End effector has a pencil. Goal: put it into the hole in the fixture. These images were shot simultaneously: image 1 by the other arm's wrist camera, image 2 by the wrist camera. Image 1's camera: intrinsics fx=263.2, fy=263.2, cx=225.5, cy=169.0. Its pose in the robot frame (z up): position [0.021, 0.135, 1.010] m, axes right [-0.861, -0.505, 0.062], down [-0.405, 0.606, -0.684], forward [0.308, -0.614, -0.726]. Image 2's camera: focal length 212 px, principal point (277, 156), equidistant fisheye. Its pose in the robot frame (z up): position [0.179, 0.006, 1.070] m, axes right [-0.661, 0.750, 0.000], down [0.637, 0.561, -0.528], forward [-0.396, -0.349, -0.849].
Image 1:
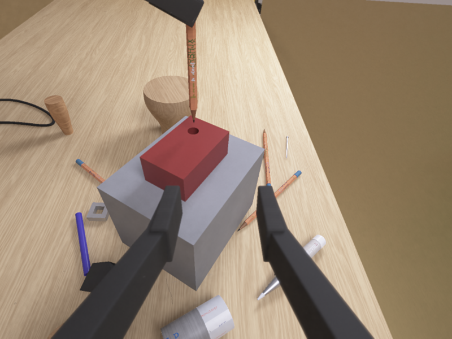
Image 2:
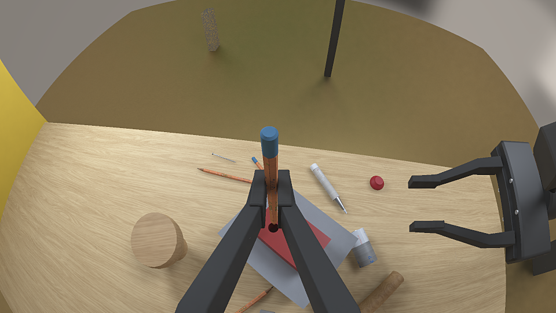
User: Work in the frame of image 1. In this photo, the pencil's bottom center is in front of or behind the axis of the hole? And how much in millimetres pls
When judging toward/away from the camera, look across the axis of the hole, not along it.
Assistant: 1.2 mm in front
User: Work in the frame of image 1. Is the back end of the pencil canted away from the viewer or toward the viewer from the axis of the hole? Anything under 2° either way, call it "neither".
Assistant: neither
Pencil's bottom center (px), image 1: (193, 122)
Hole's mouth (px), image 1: (193, 130)
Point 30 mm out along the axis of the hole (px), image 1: (192, 104)
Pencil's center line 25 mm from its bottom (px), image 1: (193, 99)
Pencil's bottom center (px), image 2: (274, 224)
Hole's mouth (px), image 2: (273, 227)
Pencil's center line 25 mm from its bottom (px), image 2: (274, 218)
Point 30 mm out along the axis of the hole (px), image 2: (272, 220)
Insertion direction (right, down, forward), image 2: [0.00, 0.53, 0.85]
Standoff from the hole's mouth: 10.7 mm
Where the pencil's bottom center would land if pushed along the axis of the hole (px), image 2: (274, 226)
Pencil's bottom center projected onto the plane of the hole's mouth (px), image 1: (194, 131)
